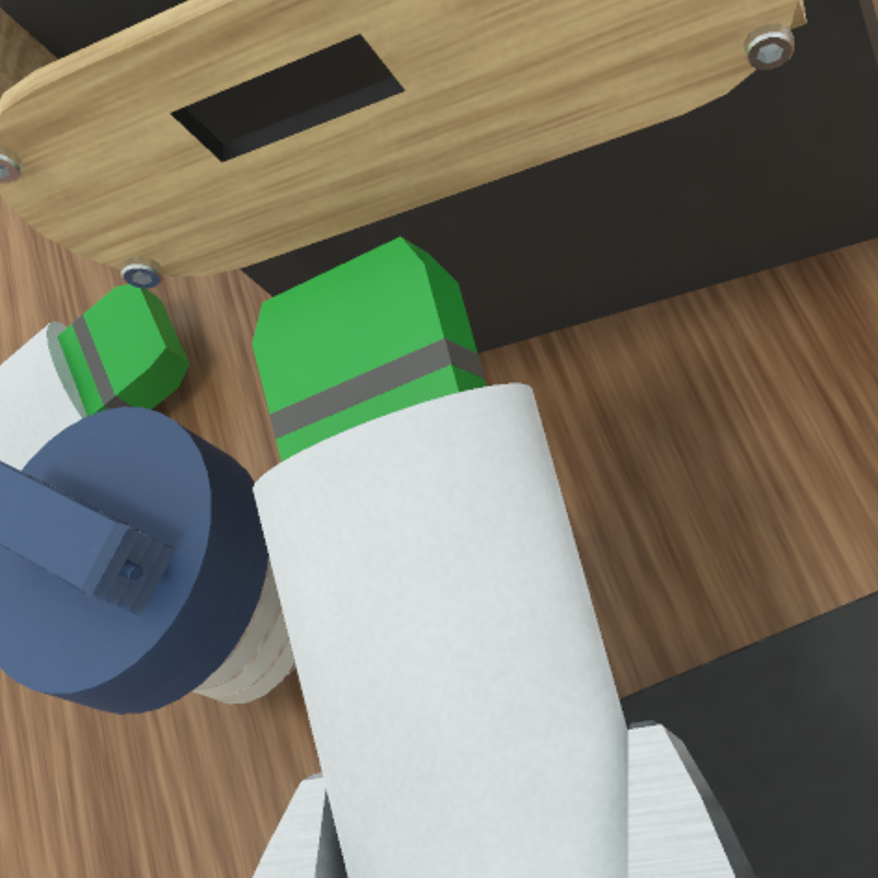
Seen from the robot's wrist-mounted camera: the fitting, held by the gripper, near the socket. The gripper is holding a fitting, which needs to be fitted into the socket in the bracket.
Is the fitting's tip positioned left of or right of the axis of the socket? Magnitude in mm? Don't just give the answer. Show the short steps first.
Tip at [345, 278], socket at [286, 102]
Gap along the axis ≈ 10.1 mm
Pushed straight in, it lands at [346, 200]
Its miss has a component of 61.1 px right
Scale that way ≈ 9.75 px/mm
Offset = 61.1 / 9.75 = 6.3 mm
Final answer: 6.3 mm right
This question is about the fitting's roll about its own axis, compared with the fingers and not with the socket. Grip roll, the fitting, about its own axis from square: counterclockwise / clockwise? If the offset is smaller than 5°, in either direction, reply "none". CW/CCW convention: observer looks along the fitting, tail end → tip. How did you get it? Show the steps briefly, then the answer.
Across its tip, its midline runs from [279, 309] to [415, 245]
Square in the fingers, that would run from [280, 309] to [414, 245]
So it's rolled about 1° clockwise
Final answer: none
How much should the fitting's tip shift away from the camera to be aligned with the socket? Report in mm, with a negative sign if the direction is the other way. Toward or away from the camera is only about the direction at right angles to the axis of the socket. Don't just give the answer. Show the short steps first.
Tip at [345, 278], socket at [286, 102]
Gap along the axis ≈ 10.1 mm
Pushed straight in, it lands at [346, 200]
Its miss has a component of 92.7 px away from the camera
Scale that way ≈ 6.48 px/mm
Offset = 92.7 / 6.48 = 14.3 mm
Final answer: -14.3
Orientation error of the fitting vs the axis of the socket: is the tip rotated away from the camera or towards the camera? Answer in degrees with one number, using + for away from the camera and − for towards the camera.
-9
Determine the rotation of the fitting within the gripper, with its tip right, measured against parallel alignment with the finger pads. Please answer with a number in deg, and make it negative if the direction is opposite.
-6
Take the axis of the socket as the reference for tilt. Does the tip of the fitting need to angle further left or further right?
Further right
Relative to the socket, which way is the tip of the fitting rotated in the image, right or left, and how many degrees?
Left, 15 degrees
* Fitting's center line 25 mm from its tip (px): [403, 497]
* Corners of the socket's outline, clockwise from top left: [169, 113], [360, 33], [405, 91], [222, 162]
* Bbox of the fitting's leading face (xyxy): [262, 236, 429, 316]
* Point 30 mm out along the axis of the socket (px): [279, 367]
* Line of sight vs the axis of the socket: 48°
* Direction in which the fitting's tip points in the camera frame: [-0.26, -0.96, 0.13]
